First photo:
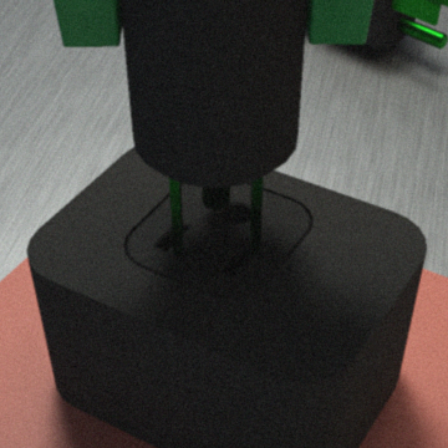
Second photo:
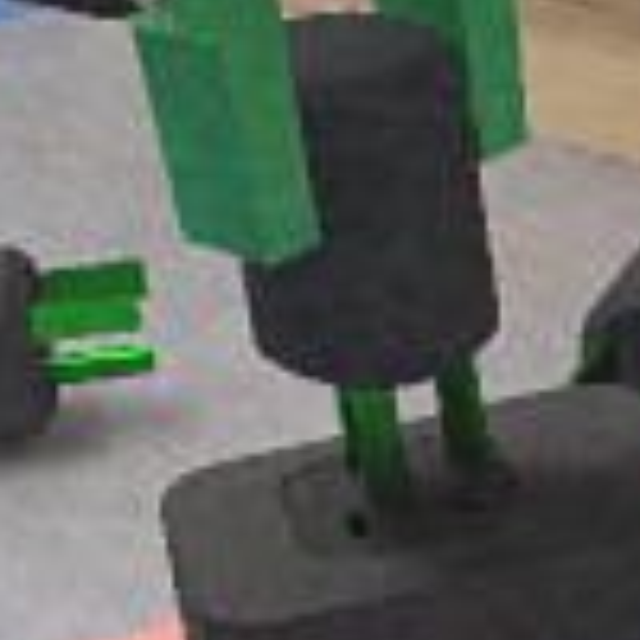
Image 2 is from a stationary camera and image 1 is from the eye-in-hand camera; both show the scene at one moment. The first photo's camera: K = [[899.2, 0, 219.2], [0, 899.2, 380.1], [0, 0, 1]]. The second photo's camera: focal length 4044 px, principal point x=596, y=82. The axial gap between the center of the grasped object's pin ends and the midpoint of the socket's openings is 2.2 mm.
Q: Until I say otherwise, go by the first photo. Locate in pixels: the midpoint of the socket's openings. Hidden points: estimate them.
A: x=219, y=231

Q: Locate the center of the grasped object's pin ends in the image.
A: x=216, y=225

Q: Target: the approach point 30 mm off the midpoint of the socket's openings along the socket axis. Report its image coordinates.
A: x=218, y=71

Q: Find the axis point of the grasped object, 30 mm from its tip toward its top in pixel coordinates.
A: x=214, y=61

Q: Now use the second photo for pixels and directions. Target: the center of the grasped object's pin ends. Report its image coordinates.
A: x=401, y=481

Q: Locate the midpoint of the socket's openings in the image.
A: x=402, y=494

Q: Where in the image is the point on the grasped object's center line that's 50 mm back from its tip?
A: x=337, y=82

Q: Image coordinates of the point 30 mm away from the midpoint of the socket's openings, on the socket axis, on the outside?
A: x=364, y=260

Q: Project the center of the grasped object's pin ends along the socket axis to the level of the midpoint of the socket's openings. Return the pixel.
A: x=404, y=498

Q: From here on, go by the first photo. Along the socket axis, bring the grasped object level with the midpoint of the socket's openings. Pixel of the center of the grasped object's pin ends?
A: x=216, y=235

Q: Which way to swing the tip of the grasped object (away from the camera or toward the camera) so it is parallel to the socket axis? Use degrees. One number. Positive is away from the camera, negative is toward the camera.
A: 0.0

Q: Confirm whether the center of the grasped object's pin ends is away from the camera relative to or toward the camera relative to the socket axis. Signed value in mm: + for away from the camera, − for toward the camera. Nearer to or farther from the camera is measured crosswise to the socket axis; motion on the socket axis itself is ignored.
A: -1.0

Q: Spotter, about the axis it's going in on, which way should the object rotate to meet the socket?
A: Clockwise

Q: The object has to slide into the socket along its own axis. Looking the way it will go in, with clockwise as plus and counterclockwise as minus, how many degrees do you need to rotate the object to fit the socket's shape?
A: +31.6°

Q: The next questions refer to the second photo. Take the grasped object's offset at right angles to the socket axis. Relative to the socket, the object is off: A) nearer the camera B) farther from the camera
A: A

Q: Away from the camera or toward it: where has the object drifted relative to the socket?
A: Toward it
